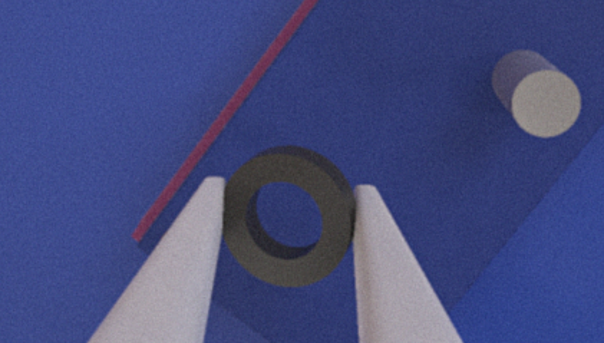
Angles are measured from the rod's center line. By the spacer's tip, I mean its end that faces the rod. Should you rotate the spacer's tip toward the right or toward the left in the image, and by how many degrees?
Toward the left, 13°
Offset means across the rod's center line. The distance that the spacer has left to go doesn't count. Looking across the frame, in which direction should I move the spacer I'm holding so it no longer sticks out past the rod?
To the right.
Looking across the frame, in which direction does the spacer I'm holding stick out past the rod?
To the left.
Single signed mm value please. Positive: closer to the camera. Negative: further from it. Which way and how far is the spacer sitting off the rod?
-4.0
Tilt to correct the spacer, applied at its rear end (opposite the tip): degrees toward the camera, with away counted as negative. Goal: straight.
-4°
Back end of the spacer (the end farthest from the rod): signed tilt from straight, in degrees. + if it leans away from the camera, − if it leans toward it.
-4°
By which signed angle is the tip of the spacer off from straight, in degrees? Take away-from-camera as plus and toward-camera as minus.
+4°
